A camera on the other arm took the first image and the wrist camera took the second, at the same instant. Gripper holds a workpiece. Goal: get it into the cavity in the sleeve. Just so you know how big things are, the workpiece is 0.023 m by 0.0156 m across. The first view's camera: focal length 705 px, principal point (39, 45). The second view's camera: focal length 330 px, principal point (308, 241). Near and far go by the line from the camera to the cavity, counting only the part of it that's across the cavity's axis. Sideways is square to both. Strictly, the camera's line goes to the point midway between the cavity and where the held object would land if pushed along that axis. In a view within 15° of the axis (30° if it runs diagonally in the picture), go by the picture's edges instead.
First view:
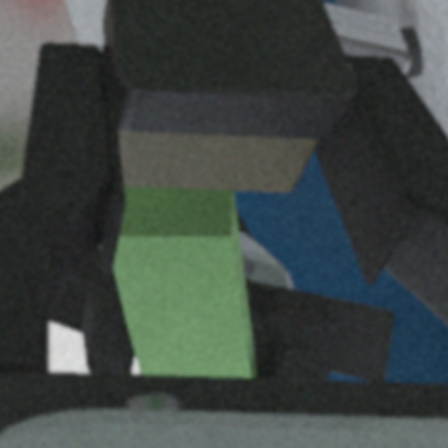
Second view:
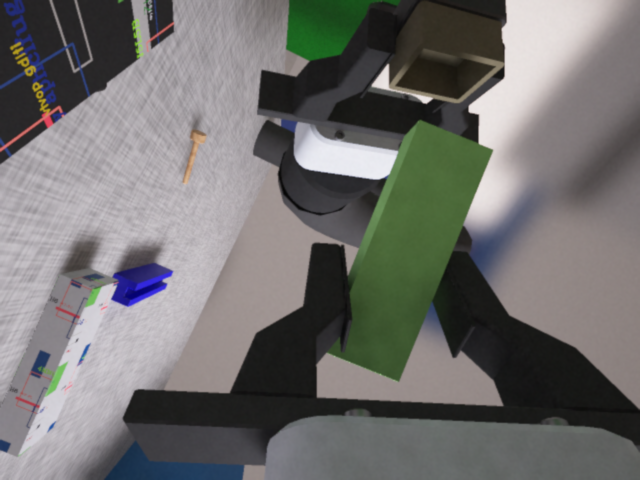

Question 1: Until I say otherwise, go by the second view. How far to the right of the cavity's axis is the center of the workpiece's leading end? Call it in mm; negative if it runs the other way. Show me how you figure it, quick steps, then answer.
Leading end at (445, 142), cavity at (442, 76)
Gap along the axis ≈ 24.4 mm
Pushed straight in, it lands at (444, 72)
Its miss has a component of 1.4 px to the right
Scale that way ≈ 3.36 px/mm
Offset = 1.4 / 3.36 = 0.4 mm
So: +0.4
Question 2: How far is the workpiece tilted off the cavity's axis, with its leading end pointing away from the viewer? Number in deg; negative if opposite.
-3
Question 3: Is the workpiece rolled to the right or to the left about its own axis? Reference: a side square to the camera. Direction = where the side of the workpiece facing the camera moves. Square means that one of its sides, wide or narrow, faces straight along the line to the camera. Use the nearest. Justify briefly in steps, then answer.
Across its leading end, its midline runs from (411, 128) to (479, 156)
Square to the camera, that would run from (409, 132) to (483, 153)
So it's rolled about 15° to the right
So: Right
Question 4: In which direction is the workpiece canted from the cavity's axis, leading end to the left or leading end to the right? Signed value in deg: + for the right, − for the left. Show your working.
Leading end at (445, 142)
50 mm back along its center line: (385, 291)
If it were straight, that would be at (449, 305)
The difference has a component of 65.0 px to the left
At about 3.52 px/mm, that's 65.0 / 3.52 = 18.5 mm
Its back end leans asin(18.5 / 50) = 22° that way, so its leading end points to the right
So: +22
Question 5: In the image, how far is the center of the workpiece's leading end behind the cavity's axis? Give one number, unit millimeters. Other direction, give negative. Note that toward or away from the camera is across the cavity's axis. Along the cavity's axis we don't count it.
-1.9
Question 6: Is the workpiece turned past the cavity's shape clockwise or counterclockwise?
counterclockwise
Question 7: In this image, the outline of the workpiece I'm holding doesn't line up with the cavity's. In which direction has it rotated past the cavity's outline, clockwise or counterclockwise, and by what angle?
Counterclockwise, 11°.
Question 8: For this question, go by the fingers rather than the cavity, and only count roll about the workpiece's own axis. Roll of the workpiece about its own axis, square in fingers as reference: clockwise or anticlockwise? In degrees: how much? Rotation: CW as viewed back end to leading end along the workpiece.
2 degrees anticlockwise
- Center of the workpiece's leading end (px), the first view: (169, 206)
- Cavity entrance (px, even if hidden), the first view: (192, 133)
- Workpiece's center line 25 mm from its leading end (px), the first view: (186, 295)
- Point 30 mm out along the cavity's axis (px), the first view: (161, 229)
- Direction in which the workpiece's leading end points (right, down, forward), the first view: [-0.23, -0.85, -0.47]
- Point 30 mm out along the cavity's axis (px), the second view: (444, 161)
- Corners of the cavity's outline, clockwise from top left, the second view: (423, 48), (496, 66), (458, 99), (394, 86)
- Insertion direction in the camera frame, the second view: [0.05, -0.98, 0.18]
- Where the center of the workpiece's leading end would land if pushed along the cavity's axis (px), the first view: (195, 124)
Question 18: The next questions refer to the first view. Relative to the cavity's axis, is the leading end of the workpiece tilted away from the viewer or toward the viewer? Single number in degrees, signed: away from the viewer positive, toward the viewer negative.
+8
